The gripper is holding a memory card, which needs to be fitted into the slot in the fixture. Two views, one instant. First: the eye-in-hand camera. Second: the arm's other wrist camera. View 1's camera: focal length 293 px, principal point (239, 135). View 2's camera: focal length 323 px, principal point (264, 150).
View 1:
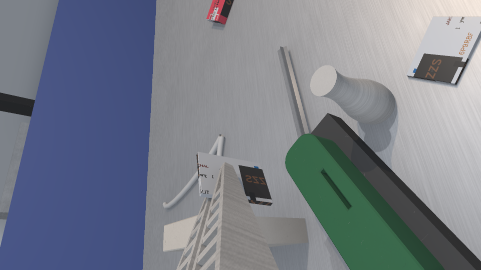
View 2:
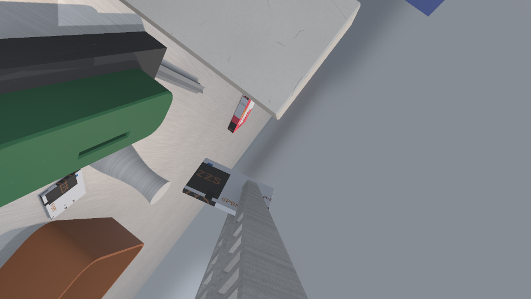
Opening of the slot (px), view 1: (334, 188)
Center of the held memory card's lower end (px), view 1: (265, 183)
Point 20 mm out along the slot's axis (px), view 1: (307, 184)
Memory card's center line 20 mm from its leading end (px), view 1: (225, 176)
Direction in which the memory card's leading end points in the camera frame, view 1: [0.91, 0.20, 0.37]
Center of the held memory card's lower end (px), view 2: (194, 173)
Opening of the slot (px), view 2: (106, 144)
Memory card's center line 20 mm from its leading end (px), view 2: (241, 194)
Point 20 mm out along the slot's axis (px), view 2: (145, 175)
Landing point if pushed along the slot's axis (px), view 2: (126, 119)
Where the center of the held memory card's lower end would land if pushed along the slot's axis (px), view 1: (314, 189)
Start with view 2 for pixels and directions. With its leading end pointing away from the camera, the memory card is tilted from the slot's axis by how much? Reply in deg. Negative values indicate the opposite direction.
-3
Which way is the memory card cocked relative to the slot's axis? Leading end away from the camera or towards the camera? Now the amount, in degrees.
3 degrees towards
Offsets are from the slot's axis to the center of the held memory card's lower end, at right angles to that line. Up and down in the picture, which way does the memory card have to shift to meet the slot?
Down
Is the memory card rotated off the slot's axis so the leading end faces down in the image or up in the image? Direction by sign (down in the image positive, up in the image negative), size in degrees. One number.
14
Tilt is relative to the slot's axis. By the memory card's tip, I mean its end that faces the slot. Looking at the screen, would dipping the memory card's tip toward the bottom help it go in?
No
